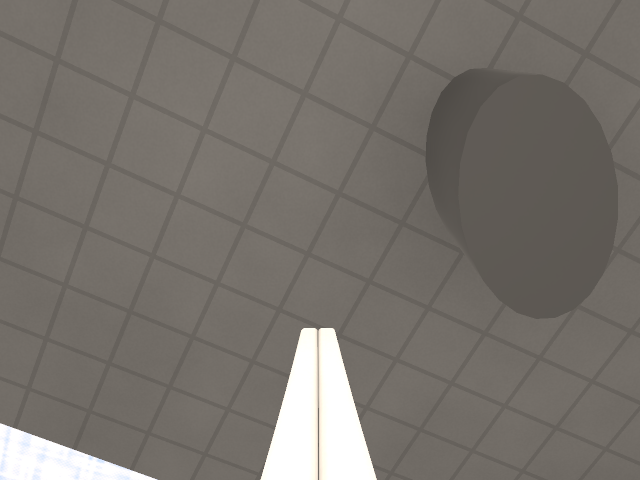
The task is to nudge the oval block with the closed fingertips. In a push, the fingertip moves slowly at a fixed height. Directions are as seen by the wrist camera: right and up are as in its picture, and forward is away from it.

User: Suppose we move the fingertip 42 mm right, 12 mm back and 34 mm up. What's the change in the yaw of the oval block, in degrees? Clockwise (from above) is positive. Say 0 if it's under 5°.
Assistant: 0

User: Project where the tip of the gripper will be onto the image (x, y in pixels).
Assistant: (479, 219)

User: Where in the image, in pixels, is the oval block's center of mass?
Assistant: (510, 186)

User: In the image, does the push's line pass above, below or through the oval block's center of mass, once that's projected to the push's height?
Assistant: Through it

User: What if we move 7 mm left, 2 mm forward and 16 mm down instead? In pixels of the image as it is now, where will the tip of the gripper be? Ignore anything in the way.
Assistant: (293, 395)

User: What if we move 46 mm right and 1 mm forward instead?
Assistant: (479, 340)
